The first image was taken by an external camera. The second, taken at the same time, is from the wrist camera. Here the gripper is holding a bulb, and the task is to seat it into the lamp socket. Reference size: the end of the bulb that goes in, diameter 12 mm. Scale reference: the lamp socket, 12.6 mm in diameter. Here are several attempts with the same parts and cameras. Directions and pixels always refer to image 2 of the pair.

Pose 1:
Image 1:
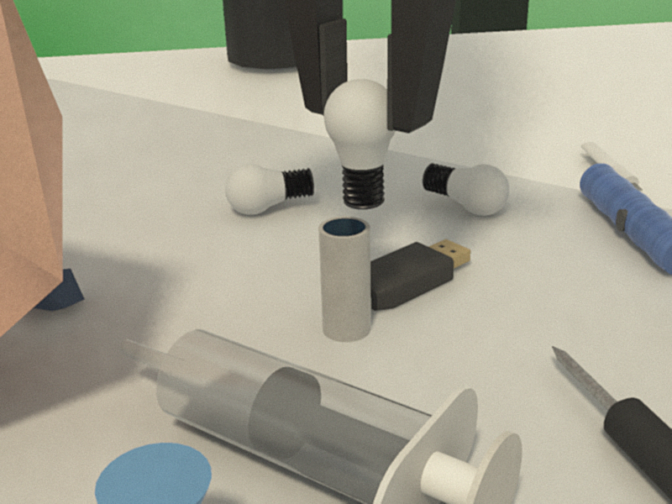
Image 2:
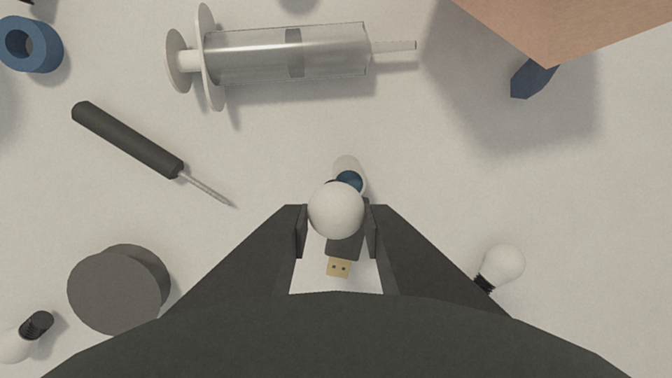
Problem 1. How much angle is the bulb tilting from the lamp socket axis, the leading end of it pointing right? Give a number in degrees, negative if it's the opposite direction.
-1

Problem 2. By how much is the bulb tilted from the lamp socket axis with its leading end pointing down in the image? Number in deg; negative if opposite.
0

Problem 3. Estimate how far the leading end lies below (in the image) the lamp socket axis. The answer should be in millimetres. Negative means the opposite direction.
1.4

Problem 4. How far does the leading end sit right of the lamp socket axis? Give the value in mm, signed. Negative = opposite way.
-6.2

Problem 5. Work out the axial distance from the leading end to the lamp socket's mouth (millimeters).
9.0 mm

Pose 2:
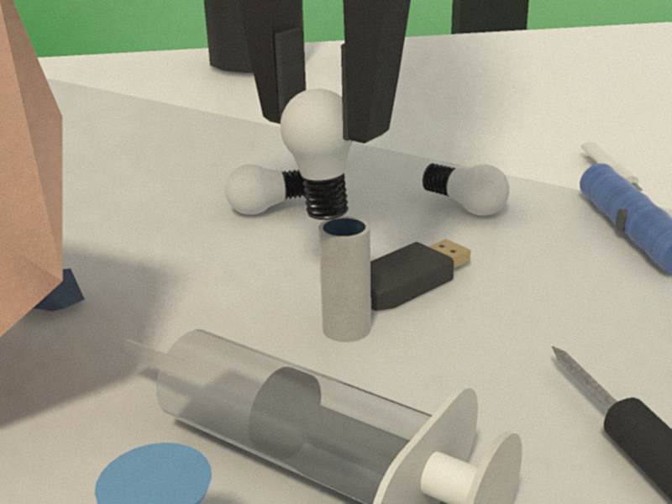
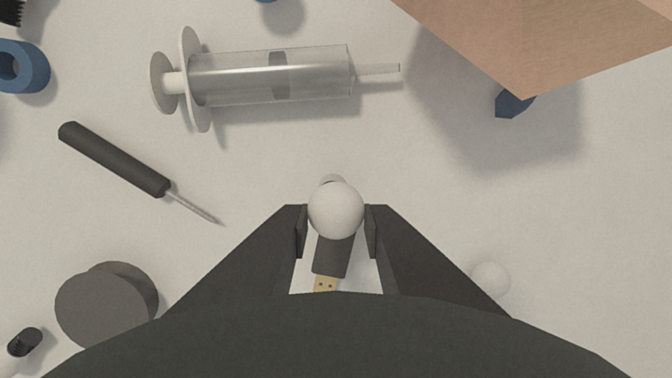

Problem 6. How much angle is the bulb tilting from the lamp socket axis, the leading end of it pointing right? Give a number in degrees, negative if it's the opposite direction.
-4

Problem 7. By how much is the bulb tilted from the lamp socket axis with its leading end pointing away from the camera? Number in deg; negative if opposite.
2

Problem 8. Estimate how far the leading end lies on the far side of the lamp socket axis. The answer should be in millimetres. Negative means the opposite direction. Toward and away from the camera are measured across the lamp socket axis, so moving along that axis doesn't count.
-7.5

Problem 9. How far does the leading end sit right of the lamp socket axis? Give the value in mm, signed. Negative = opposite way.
-0.4

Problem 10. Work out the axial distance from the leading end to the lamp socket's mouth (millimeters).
7.6 mm

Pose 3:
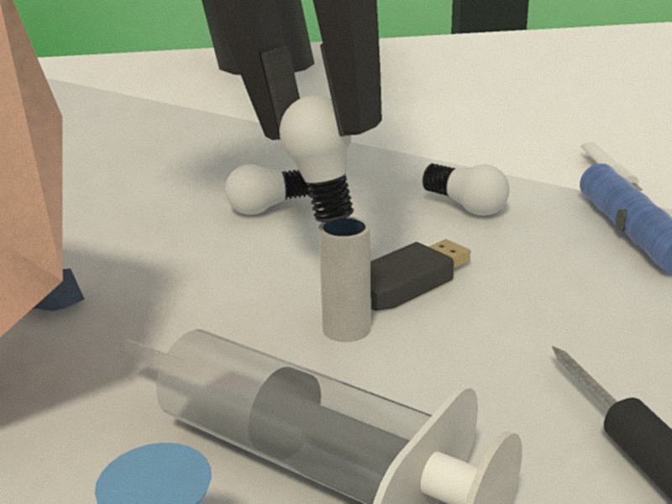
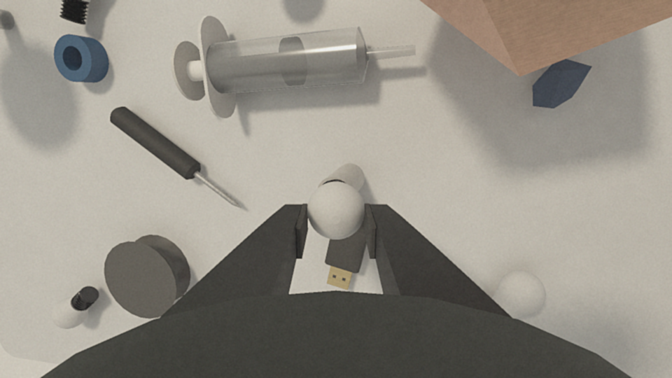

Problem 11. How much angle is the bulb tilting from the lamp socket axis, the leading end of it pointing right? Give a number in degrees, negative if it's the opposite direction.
-14

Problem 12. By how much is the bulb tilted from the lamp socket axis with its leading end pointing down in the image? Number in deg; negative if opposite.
0

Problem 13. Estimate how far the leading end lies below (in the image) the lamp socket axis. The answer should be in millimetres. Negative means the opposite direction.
-1.8

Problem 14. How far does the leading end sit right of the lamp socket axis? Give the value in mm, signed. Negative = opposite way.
2.0

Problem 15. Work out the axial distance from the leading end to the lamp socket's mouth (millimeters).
3.8 mm
